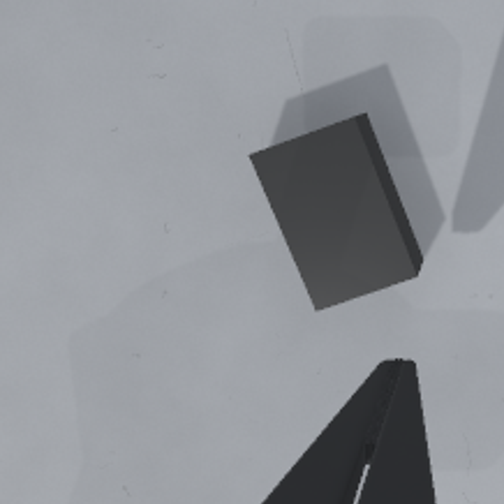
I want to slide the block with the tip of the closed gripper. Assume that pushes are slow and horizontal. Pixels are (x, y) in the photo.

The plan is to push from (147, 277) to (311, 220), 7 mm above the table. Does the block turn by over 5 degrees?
No.

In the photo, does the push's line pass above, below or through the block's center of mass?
Through it

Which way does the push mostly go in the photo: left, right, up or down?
right
